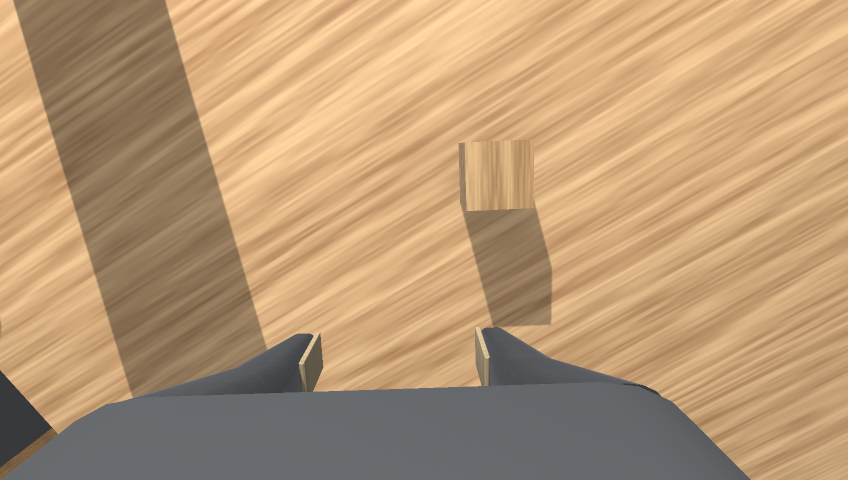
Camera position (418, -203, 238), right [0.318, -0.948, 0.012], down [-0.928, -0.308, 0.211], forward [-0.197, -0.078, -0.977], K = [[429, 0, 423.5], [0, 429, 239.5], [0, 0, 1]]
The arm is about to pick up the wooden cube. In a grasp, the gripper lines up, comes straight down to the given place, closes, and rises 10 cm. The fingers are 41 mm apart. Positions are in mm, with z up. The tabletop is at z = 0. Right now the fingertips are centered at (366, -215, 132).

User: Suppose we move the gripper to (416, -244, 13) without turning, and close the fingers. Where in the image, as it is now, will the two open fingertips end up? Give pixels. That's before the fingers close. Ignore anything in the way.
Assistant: (452, 175) and (530, 173)

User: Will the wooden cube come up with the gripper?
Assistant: Yes.
